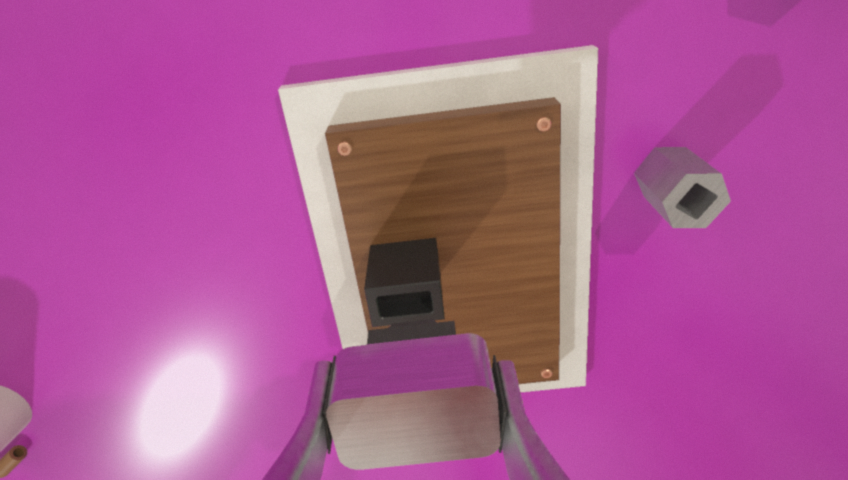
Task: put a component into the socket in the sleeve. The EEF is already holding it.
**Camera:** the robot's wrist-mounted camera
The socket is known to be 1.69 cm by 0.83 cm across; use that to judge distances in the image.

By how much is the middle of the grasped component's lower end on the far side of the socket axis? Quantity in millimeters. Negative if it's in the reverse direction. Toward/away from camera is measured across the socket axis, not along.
-2.0
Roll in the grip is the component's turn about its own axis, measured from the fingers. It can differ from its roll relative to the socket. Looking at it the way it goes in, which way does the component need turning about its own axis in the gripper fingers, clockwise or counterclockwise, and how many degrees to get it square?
8° clockwise
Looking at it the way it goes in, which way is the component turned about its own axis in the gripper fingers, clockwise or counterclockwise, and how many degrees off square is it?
8° counterclockwise
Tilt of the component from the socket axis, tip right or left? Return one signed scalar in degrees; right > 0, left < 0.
0
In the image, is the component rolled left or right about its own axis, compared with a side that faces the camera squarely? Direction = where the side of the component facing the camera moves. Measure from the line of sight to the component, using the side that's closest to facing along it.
left
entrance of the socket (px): [405, 305]
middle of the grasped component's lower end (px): [413, 327]
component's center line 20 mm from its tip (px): [414, 377]
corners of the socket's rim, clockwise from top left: [376, 297], [430, 291], [433, 313], [380, 318]
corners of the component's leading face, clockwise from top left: [392, 323], [432, 319], [434, 332], [395, 336]
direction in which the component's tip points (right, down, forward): [-0.02, -0.48, 0.87]
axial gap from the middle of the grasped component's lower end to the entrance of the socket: 13.8 mm
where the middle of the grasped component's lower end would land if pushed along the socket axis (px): [413, 300]
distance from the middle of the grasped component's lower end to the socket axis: 3.3 mm
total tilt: 0°
